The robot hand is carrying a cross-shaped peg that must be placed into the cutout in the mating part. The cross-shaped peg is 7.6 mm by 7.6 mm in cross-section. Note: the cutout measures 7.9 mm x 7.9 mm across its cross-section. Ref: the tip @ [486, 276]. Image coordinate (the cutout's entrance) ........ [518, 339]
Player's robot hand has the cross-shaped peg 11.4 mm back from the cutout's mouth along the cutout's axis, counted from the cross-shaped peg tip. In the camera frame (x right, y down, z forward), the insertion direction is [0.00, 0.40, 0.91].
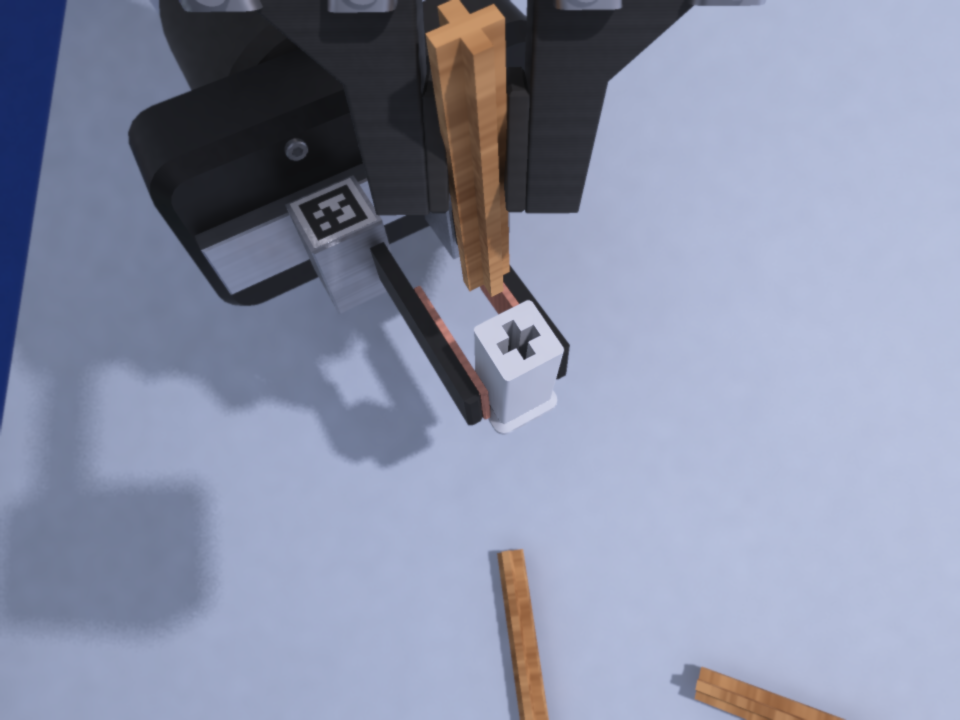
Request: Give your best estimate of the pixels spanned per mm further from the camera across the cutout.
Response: 5.0
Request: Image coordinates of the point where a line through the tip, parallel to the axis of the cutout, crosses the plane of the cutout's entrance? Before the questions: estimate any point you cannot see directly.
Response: [486, 308]
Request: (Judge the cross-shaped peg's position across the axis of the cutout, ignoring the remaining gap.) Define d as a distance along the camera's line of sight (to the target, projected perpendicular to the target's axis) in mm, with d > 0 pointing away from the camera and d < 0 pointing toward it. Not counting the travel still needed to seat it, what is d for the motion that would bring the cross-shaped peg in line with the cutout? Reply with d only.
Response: -6
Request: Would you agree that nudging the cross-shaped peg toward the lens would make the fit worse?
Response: No
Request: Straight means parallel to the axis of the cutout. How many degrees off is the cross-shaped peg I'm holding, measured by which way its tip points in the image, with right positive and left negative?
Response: 3°
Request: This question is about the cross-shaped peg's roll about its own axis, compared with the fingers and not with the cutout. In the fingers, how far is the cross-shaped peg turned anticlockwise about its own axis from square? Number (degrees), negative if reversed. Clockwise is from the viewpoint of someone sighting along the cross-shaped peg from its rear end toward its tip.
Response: 28
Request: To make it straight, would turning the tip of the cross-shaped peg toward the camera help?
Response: Yes
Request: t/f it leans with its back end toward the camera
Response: true
